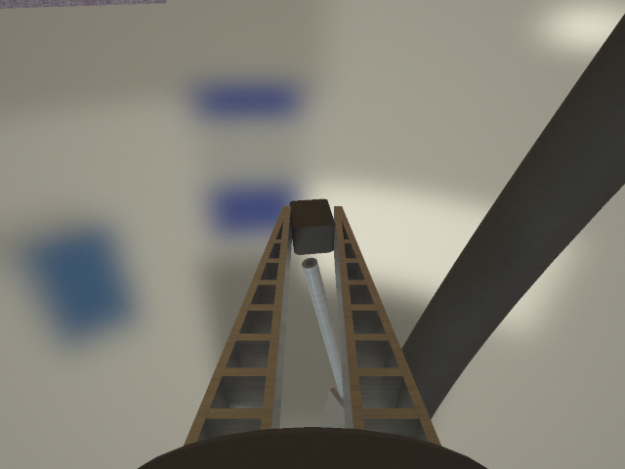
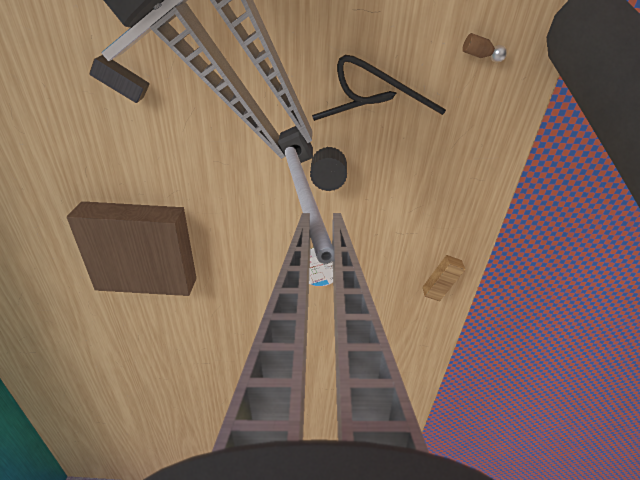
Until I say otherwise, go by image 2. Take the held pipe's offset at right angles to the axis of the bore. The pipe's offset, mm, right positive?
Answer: -3.3 mm
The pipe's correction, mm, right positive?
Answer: 3.3 mm
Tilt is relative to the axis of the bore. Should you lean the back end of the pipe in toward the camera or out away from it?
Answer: away
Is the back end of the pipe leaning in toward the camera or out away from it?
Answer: toward
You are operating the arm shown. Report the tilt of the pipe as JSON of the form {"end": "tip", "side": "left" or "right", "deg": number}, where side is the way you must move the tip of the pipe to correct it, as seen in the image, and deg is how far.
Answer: {"end": "tip", "side": "right", "deg": 9}
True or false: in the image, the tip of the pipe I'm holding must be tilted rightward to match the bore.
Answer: True
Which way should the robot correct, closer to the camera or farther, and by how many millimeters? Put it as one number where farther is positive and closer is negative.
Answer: +2.1 mm
